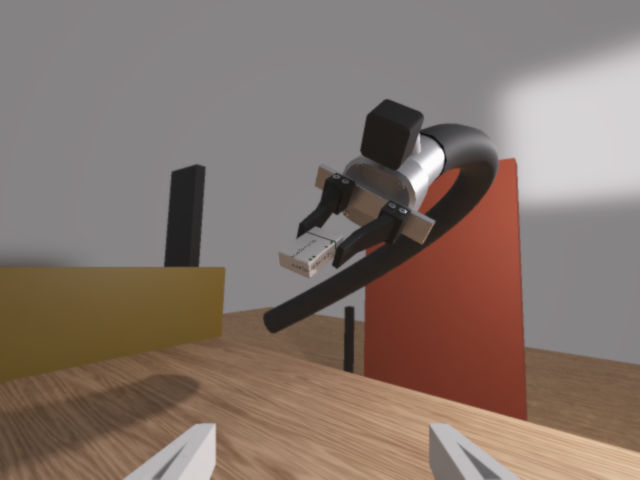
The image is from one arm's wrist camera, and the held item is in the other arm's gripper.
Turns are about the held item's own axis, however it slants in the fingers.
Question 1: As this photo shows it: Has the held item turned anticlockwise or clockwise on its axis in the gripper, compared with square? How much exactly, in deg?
18° anticlockwise
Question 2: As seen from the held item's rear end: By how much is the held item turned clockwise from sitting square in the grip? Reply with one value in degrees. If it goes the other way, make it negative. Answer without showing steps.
18
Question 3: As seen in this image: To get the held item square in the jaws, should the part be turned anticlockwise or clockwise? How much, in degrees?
18° clockwise
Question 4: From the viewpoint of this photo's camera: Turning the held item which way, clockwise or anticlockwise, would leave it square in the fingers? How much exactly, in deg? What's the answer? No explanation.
18° clockwise
